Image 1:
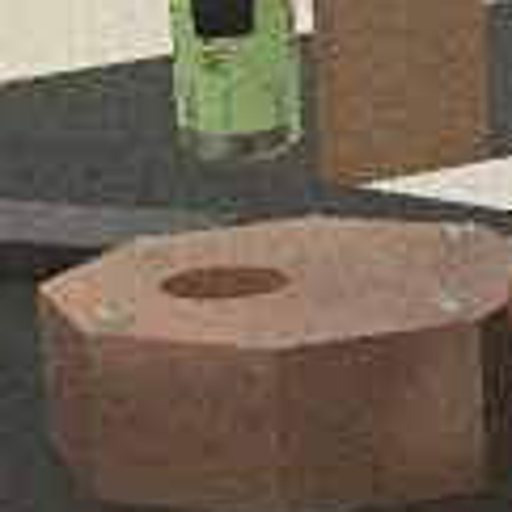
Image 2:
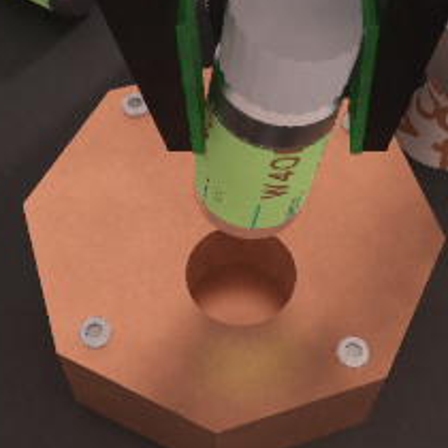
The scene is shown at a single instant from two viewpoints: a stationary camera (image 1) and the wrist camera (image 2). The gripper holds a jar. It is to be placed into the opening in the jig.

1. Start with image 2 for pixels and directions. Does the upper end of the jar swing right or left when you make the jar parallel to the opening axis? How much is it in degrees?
Left, 6°
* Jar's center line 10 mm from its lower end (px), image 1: [237, 91]
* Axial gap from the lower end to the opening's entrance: 24.2 mm
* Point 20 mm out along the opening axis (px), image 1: [216, 171]

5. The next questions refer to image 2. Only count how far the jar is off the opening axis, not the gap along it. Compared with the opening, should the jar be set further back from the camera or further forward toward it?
Further forward

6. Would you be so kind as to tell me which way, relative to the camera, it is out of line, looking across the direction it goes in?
Away from the camera
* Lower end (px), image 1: [241, 147]
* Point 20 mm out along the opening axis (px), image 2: [244, 226]
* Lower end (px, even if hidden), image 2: [247, 194]
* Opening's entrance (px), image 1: [223, 282]
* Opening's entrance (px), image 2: [241, 273]
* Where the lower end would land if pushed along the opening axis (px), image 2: [243, 253]
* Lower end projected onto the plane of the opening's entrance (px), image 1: [249, 281]
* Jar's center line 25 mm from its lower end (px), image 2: [268, 116]

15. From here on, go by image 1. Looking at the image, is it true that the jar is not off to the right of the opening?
No
